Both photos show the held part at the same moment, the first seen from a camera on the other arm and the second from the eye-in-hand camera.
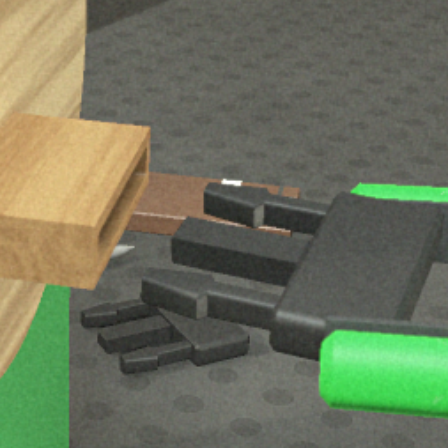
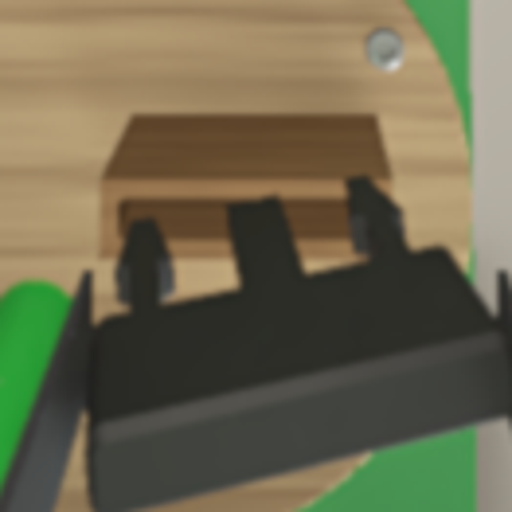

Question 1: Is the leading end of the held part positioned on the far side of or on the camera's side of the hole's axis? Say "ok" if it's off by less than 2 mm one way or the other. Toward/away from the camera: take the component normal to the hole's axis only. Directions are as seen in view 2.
camera's side

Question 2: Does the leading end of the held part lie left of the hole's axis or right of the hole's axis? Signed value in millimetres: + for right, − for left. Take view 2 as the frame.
+1.0

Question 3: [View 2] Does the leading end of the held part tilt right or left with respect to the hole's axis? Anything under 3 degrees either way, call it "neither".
left

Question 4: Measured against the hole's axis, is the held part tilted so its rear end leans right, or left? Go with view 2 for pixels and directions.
right

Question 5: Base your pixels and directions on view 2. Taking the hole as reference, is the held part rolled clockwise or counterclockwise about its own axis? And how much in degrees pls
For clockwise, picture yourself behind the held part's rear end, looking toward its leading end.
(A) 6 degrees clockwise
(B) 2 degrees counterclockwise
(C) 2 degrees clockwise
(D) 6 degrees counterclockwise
D

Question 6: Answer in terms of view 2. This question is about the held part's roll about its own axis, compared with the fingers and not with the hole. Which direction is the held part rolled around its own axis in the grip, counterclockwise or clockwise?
counterclockwise

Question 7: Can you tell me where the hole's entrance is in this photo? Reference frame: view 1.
[124, 202]

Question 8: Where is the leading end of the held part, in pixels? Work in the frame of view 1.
[177, 239]

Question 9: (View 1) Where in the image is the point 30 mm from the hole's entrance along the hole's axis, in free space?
[296, 223]

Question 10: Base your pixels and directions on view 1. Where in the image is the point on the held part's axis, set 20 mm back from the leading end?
[289, 262]

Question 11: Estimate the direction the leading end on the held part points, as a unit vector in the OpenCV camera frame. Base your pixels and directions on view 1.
[-0.92, -0.20, 0.34]

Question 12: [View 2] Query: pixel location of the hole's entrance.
[246, 219]

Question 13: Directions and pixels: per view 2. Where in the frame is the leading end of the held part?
[253, 216]

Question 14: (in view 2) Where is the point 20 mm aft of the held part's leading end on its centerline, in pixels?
[276, 297]

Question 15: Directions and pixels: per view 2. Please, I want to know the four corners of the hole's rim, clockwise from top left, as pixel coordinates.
[117, 197], [375, 197], [375, 241], [117, 241]

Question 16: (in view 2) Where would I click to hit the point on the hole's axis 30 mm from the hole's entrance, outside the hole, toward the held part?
[232, 343]

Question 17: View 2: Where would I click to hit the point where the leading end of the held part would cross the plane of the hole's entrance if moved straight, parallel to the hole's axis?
[256, 184]

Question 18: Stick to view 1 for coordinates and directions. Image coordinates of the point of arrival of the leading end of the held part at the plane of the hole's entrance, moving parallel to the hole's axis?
[121, 232]
